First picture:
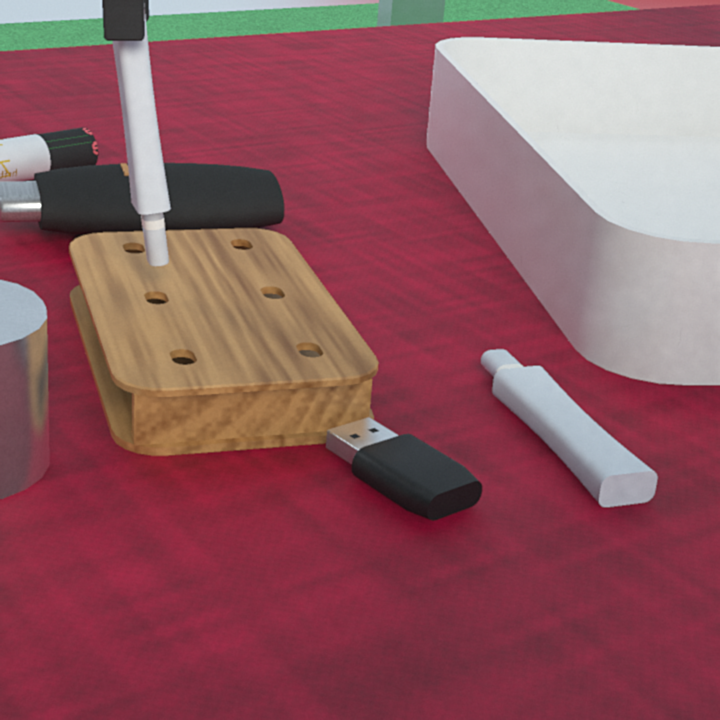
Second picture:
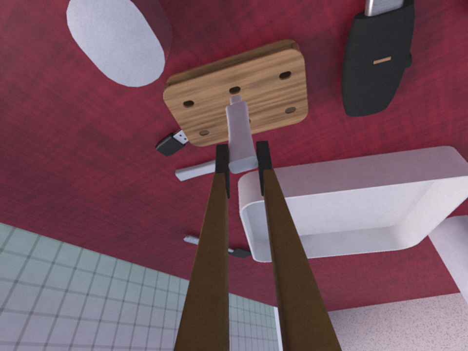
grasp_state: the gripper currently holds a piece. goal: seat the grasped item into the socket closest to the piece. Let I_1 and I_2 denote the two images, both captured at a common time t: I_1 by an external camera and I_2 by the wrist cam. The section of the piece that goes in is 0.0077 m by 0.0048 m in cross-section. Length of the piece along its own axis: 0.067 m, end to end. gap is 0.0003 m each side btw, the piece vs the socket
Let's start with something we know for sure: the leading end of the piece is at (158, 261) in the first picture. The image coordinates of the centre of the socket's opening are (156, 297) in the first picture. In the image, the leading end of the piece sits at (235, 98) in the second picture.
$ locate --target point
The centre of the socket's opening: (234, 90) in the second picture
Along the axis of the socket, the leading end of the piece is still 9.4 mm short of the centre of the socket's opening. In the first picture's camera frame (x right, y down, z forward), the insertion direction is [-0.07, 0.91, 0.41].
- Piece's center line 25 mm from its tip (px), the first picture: (144, 159)
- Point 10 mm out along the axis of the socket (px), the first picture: (157, 258)
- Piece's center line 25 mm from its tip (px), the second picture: (237, 117)
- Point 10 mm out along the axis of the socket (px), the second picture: (235, 98)
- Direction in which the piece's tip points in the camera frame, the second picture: [-0.05, -0.67, 0.74]
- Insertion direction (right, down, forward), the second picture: [-0.04, -0.77, 0.64]
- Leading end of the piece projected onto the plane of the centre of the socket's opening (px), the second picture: (235, 90)
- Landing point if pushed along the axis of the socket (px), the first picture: (157, 297)
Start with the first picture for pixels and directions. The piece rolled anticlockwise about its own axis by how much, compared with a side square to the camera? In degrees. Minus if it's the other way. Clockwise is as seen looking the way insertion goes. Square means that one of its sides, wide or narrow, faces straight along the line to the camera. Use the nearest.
8
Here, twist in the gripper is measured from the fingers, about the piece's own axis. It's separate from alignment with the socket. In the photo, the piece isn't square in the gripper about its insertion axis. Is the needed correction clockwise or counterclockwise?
Clockwise
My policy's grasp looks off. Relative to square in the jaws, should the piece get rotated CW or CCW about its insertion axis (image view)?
CW
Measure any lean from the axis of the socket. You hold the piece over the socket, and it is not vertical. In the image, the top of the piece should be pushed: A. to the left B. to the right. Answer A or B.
B
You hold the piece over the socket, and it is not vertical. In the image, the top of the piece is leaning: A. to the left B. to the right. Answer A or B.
A
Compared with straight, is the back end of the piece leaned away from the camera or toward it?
Away from the camera
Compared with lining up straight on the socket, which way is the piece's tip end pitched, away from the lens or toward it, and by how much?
Toward the lens, 2°
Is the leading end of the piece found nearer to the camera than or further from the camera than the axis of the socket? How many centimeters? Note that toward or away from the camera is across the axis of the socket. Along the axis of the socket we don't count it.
Further, 0.01 cm
